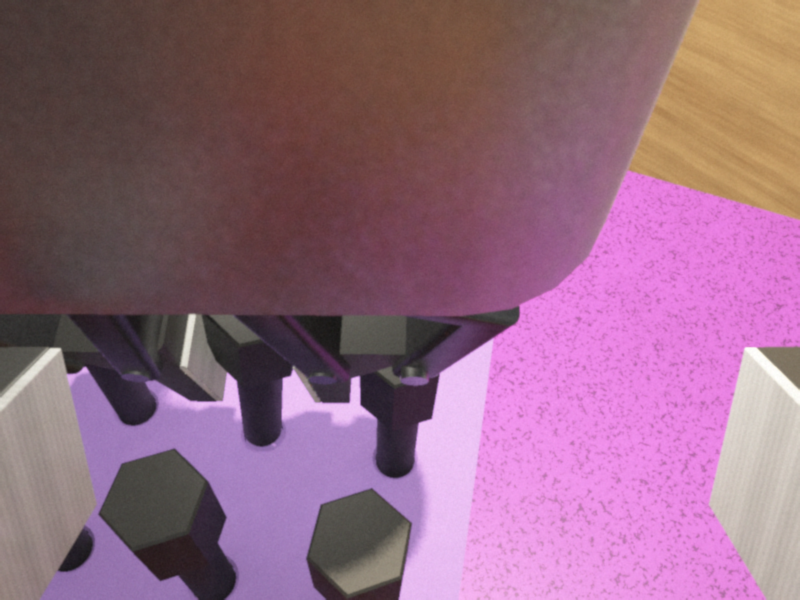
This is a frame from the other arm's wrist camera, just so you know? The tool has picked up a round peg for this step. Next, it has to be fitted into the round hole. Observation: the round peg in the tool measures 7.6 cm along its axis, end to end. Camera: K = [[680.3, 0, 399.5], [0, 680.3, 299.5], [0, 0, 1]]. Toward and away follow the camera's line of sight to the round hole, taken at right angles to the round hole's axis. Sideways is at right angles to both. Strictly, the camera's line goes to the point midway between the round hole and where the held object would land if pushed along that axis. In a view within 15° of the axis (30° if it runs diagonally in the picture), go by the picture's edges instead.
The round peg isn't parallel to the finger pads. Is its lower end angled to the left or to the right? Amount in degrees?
12° left

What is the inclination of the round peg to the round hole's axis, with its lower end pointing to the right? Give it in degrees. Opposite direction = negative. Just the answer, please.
-4

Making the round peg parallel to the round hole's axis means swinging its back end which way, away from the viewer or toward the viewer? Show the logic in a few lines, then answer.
Lower end at [262, 428]
50 mm back along its center line: [258, 356]
If it were straight, that would be at [232, 325]
The difference has a component of 34.5 px toward the viewer
At about 3.91 px/mm, that's 34.5 / 3.91 = 8.8 mm
Its back end leans asin(8.8 / 50) = 10° that way, so its lower end points away from the viewer
=> away

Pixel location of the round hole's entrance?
[263, 432]

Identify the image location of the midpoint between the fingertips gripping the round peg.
[274, 352]

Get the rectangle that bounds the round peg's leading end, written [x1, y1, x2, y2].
[243, 410, 281, 446]

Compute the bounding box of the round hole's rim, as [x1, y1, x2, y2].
[243, 414, 283, 450]

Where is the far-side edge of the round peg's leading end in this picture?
[257, 410]

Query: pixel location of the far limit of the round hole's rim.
[258, 415]

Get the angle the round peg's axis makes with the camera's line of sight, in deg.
17

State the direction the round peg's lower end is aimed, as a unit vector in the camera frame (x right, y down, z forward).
[-0.16, 0.46, 0.87]

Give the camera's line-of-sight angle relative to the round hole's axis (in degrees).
27

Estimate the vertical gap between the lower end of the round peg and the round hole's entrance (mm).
2.6

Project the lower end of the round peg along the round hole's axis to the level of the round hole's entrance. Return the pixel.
[263, 432]

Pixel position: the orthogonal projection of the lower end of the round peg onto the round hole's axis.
[262, 428]
